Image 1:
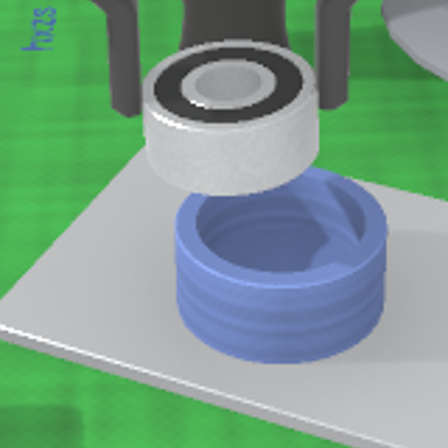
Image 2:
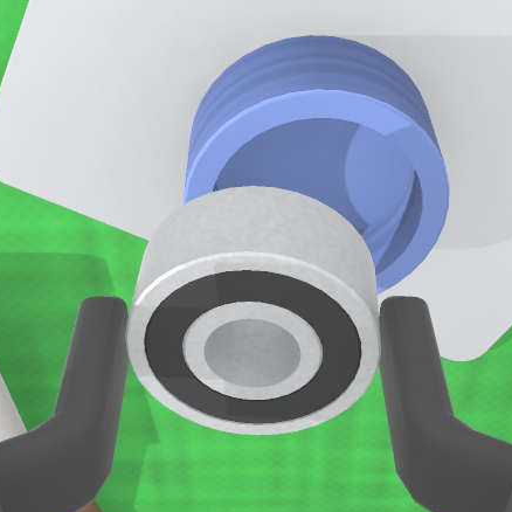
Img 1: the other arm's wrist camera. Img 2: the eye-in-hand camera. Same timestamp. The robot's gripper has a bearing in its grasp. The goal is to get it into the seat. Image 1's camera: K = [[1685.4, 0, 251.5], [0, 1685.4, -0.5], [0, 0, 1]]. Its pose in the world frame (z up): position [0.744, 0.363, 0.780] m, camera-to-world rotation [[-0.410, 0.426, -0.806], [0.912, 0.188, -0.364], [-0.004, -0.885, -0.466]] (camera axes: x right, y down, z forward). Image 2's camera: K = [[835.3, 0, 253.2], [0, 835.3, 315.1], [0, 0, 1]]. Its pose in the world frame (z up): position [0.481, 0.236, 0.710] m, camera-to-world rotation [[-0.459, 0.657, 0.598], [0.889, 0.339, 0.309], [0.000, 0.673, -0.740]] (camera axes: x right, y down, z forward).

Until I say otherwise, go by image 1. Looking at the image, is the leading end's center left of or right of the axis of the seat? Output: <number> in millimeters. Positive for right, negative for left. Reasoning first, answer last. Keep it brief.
Leading end at (233, 146), seat at (280, 221)
Gap along the axis ≈ 14.8 mm
Pushed straight in, it lands at (233, 222)
Its miss has a component of 46.9 px left
Scale that way ≈ 6.1 px/mm
Offset = 46.9 / 6.1 = 7.7 mm
Answer: -7.7
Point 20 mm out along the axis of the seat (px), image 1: (281, 117)
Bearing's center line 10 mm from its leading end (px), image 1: (229, 92)
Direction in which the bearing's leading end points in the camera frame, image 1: [0.06, 0.88, 0.47]
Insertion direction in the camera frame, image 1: [0.00, 0.88, 0.47]
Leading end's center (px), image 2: (257, 284)
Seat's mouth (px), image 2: (315, 213)
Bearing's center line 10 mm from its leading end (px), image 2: (253, 343)
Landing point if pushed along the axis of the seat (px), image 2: (257, 212)
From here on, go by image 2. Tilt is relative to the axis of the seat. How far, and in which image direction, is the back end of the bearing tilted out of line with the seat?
3° to the left
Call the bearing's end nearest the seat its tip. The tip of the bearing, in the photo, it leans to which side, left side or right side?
right
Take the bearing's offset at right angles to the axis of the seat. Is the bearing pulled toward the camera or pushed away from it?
pulled
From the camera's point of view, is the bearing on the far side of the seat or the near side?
The near side
